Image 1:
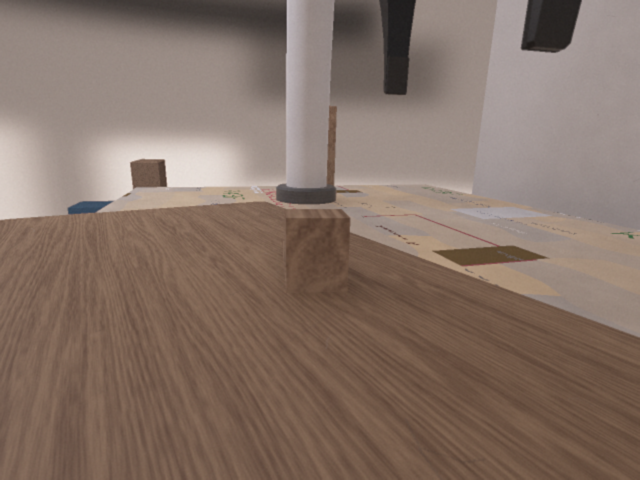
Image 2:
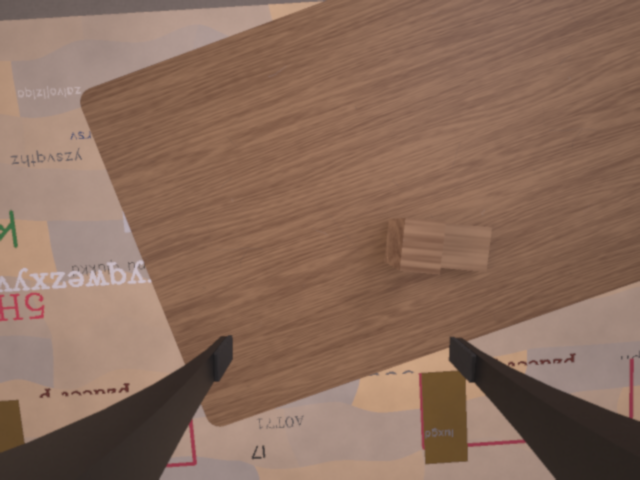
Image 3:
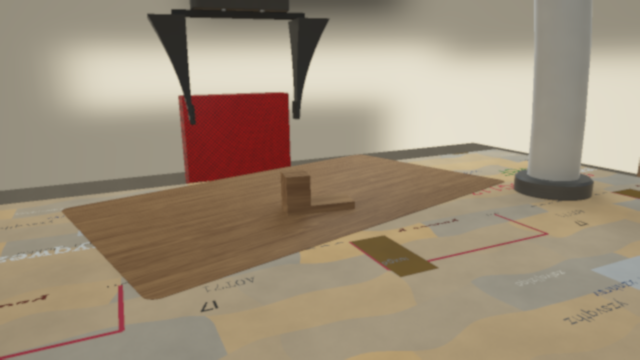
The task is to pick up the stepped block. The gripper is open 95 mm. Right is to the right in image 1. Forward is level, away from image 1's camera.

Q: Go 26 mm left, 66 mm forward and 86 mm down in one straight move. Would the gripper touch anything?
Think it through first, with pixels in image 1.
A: Path of the gripper's tip: (445, 79) to (354, 241)
Height above the table: 108 mm to 23 mm
Nothing is in the way.
Answer: No
